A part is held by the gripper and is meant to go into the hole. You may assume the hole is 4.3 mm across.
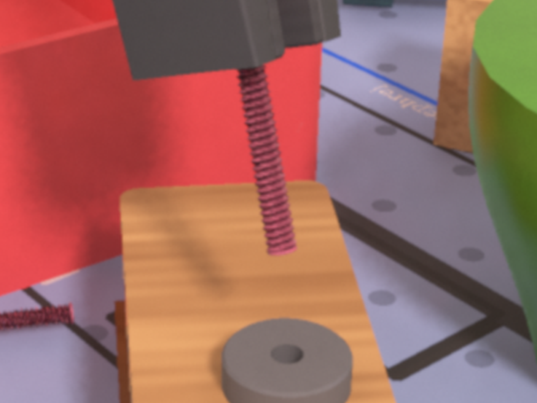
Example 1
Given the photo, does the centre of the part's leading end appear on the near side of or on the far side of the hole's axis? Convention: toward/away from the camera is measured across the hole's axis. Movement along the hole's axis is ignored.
far side
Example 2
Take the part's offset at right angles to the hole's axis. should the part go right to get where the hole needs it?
yes
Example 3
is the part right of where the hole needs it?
no
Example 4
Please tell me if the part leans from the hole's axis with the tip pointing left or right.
right
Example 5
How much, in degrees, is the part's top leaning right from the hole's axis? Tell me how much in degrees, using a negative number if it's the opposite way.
-11.3
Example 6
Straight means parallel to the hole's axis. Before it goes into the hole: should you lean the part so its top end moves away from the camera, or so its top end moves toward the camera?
toward
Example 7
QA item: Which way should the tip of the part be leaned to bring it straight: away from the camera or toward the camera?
The tip should be leaned 17.9° away from the camera.
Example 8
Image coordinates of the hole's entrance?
(287, 354)
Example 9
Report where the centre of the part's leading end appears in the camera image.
(282, 251)
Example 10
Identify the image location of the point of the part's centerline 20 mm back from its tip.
(255, 93)
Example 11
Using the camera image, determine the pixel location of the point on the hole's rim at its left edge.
(270, 353)
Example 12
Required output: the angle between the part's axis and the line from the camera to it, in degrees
76.0 degrees
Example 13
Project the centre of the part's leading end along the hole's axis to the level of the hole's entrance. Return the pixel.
(279, 350)
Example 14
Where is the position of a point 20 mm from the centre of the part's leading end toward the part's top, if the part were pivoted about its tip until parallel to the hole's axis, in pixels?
(287, 106)
